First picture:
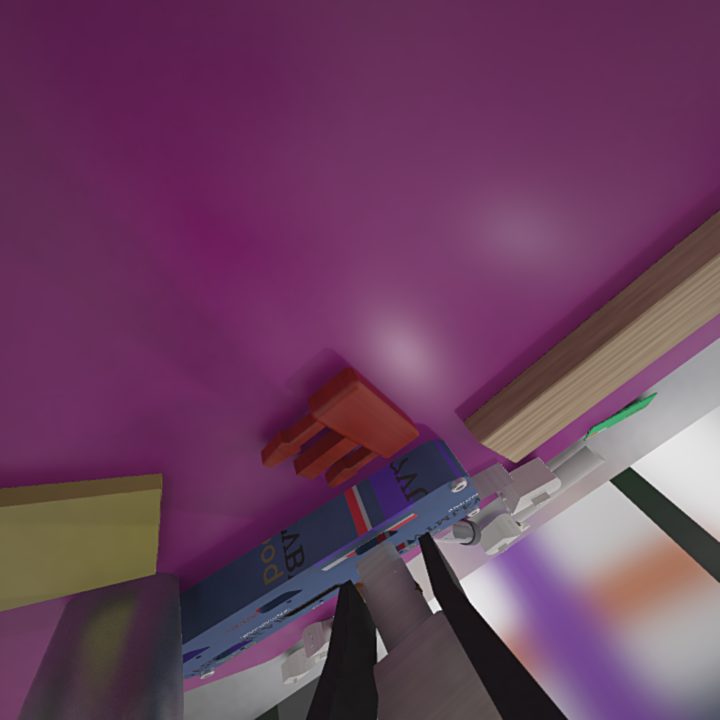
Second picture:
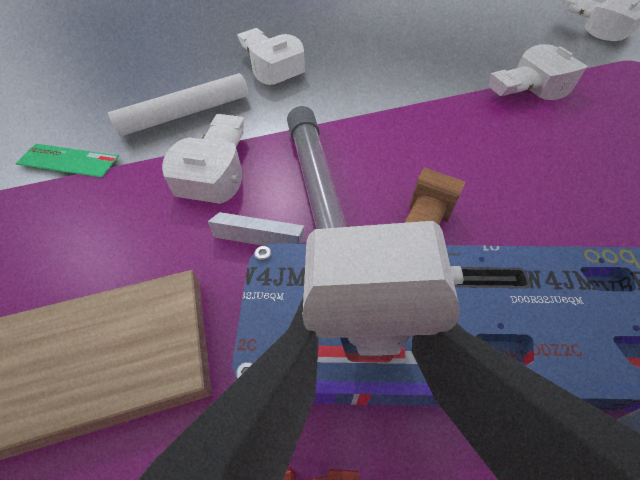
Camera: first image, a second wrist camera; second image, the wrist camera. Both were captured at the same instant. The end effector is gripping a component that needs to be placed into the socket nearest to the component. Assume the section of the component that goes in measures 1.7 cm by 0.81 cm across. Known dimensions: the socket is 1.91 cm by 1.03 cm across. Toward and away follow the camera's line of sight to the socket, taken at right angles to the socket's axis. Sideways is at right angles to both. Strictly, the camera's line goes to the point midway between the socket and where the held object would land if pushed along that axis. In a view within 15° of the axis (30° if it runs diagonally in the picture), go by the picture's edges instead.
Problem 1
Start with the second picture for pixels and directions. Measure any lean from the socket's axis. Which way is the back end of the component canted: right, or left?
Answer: It's canted left.
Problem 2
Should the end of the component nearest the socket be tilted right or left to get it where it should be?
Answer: left
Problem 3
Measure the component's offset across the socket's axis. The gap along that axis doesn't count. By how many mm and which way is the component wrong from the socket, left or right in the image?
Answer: 2.6 mm right
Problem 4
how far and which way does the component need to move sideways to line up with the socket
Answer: 2.6 mm left
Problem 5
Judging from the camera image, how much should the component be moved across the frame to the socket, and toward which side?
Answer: 2.6 mm toward the left
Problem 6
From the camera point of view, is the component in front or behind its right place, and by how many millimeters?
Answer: Behind, 1.1 mm
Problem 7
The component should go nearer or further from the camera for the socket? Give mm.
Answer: Nearer, 1.1 mm.
